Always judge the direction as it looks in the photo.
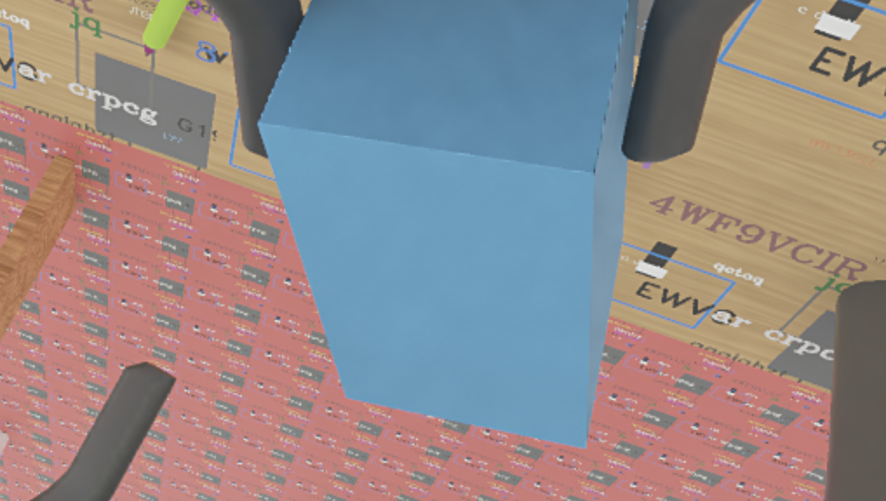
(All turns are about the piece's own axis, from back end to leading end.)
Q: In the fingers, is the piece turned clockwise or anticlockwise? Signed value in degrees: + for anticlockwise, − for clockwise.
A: -16
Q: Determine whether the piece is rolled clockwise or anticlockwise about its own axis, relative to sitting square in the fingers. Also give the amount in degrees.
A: clockwise, 16°
